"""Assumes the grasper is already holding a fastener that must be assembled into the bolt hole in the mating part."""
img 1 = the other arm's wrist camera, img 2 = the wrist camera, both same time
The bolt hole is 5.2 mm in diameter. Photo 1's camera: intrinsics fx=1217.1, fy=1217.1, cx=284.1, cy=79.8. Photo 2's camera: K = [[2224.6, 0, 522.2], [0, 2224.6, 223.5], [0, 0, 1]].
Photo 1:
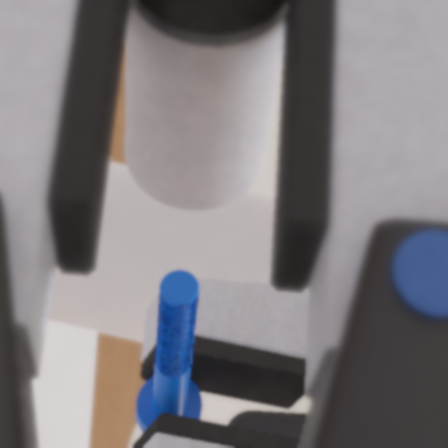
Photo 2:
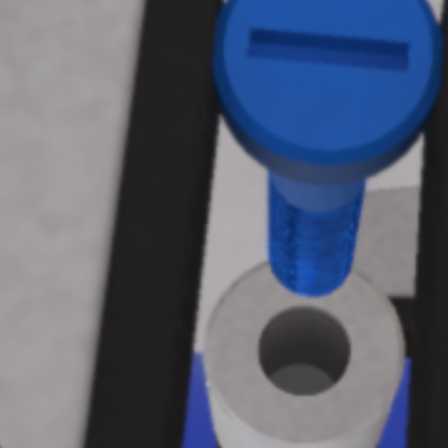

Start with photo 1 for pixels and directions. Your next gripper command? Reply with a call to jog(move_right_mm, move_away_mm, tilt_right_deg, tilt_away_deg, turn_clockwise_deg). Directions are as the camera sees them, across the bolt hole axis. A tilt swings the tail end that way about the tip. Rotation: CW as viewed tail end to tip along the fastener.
jog(0.3, -0.1, 0, 0, 0)
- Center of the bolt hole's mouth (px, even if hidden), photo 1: (194, 153)
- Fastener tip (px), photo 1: (179, 286)
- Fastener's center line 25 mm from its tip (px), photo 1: (170, 392)
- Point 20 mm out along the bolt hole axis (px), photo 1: (183, 272)
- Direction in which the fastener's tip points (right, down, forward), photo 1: [0.11, -0.61, -0.79]
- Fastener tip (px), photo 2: (311, 256)
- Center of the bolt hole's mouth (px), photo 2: (304, 350)
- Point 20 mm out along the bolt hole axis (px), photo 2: (310, 276)
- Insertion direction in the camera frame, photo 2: [-0.11, 0.23, 0.97]
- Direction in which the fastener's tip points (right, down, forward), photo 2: [-0.11, 0.23, 0.97]
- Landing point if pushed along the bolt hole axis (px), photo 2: (303, 345)
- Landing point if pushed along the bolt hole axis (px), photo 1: (191, 152)
